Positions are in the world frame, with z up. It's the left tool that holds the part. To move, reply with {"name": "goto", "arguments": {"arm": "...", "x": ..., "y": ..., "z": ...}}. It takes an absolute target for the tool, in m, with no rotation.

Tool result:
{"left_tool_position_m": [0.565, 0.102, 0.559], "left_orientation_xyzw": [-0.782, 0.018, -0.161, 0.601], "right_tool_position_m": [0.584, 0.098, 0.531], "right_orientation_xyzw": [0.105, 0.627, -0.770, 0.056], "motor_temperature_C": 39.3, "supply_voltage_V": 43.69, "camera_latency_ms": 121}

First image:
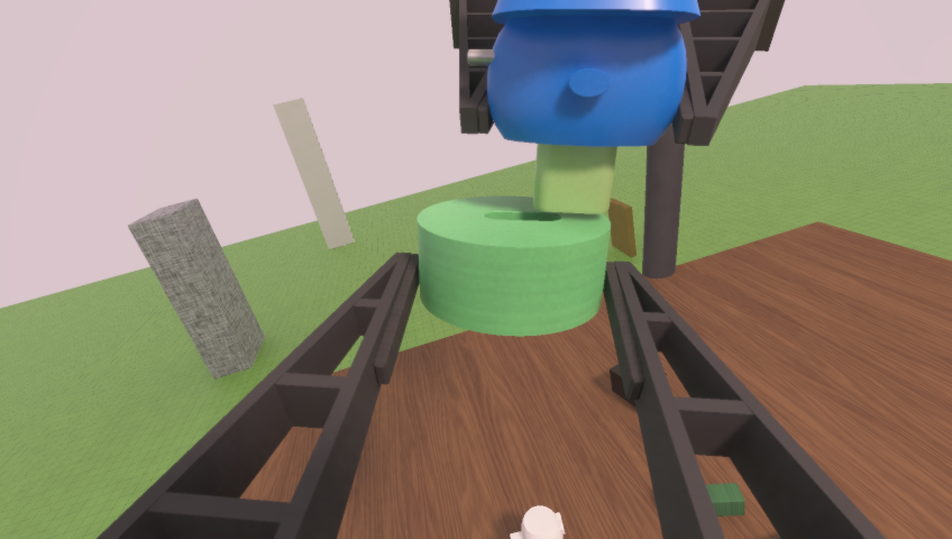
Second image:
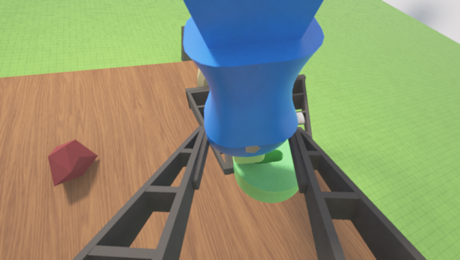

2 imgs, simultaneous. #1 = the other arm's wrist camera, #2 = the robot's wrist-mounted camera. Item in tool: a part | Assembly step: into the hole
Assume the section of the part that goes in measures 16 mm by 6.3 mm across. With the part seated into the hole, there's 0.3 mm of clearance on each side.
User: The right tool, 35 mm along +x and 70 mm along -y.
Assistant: {"name": "goto", "arguments": {"arm": "right", "x": 0.619, "y": 0.028, "z": 0.531}}
